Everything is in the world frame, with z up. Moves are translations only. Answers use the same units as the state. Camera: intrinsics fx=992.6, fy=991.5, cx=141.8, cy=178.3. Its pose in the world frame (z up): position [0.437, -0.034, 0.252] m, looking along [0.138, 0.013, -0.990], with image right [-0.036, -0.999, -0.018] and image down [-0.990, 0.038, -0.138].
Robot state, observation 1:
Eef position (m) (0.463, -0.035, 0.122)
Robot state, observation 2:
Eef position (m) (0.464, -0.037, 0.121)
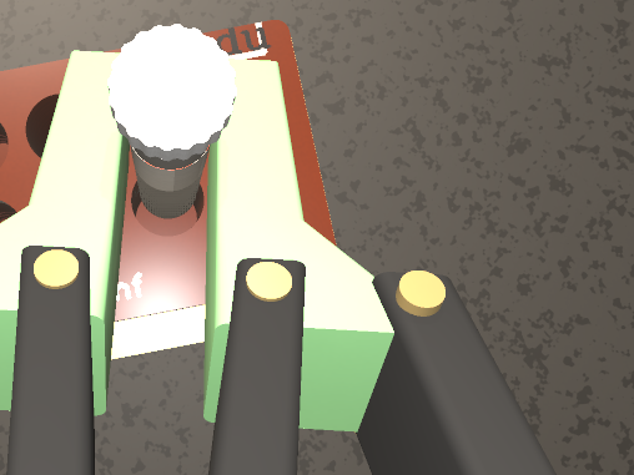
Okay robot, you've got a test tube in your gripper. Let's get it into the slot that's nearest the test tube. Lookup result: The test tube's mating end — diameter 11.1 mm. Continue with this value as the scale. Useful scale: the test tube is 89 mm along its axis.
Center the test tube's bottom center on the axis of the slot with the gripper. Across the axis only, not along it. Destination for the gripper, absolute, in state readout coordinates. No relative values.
(0.463, -0.037, 0.121)

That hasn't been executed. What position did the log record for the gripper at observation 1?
(0.463, -0.035, 0.122)
